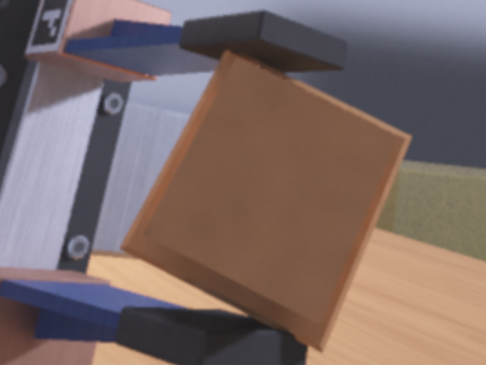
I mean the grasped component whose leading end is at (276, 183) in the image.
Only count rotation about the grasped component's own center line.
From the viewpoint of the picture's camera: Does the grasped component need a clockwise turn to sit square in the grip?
no
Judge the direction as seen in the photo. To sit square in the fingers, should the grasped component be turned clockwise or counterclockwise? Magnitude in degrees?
counterclockwise, 18°
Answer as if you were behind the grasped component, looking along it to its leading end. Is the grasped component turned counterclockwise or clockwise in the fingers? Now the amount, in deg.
counterclockwise, 18°
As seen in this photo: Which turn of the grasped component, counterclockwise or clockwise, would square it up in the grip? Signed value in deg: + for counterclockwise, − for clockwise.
+18
